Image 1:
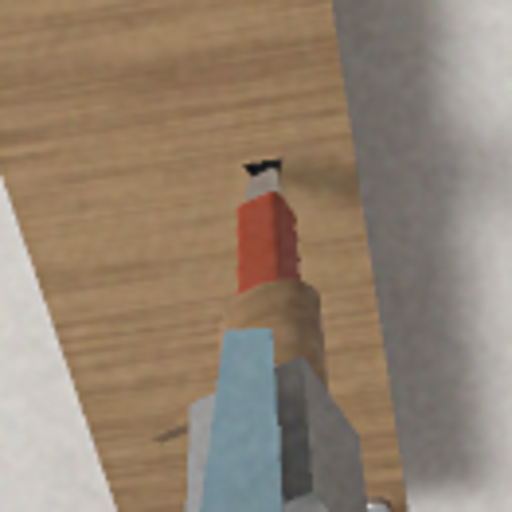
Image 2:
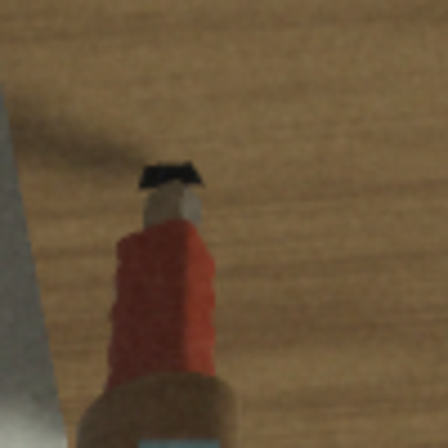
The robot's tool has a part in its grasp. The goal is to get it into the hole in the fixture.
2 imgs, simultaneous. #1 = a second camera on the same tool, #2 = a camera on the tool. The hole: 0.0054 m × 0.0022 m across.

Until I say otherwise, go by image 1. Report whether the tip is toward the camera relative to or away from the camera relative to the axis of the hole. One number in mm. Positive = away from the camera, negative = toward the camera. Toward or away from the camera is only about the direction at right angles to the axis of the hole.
0
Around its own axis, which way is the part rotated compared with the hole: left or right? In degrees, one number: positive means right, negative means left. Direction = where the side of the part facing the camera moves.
-19
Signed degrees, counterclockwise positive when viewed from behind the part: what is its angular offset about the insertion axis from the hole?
+19
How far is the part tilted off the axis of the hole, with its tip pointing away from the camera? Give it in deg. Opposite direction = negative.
0
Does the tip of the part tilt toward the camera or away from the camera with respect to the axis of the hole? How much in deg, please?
0°
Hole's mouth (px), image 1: (264, 168)
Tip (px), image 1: (264, 175)
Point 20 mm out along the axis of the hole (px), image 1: (268, 264)
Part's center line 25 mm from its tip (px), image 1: (270, 302)
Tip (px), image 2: (169, 187)
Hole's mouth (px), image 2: (169, 175)
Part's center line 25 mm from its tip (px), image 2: (159, 404)
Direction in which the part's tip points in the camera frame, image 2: [0.02, -0.54, 0.84]
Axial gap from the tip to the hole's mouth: 2 mm
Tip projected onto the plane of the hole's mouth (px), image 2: (169, 175)
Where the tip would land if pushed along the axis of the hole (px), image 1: (264, 168)
